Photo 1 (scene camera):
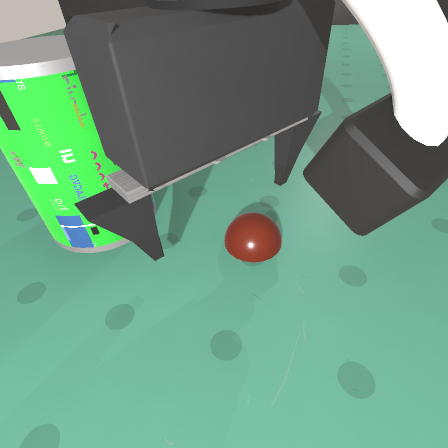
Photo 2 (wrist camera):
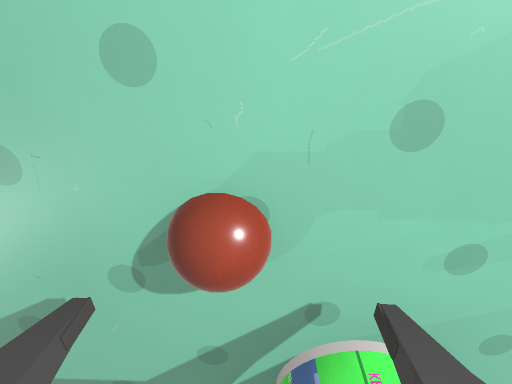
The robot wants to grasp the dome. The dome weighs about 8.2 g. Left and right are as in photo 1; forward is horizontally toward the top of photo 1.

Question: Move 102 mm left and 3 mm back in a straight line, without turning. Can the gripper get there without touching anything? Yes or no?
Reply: No
